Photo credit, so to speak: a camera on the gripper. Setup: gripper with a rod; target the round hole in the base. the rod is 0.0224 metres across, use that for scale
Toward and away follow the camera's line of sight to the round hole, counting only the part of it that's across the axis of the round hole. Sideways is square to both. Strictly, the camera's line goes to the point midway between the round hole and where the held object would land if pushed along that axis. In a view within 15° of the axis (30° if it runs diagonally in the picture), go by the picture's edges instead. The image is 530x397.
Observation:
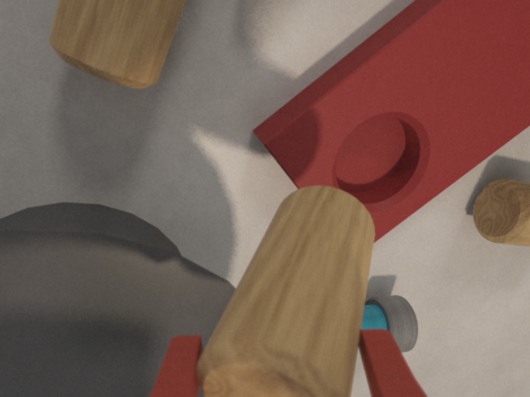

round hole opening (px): (382, 164)
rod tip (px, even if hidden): (325, 224)
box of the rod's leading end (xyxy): [286, 189, 366, 256]
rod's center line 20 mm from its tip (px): (305, 282)
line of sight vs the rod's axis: 35.8°
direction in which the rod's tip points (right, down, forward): [0.30, -0.51, 0.81]
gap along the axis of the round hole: 23.7 mm
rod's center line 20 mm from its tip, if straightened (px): (367, 277)
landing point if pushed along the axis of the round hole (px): (291, 181)
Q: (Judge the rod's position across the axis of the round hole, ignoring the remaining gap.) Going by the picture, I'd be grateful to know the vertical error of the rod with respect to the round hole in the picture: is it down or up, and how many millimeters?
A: Down, 20.8 mm
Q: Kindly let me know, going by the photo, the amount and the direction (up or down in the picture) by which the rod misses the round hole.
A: Down, 20.8 mm
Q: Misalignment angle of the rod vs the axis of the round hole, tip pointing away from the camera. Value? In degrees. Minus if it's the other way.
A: 22.1
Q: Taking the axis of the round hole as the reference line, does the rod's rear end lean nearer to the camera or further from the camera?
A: nearer
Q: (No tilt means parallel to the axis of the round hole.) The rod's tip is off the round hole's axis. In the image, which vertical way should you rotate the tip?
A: Down
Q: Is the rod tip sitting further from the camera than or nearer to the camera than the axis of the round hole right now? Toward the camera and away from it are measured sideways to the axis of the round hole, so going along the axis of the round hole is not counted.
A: nearer
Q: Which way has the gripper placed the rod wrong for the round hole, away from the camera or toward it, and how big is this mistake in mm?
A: Toward the camera, 18.7 mm.
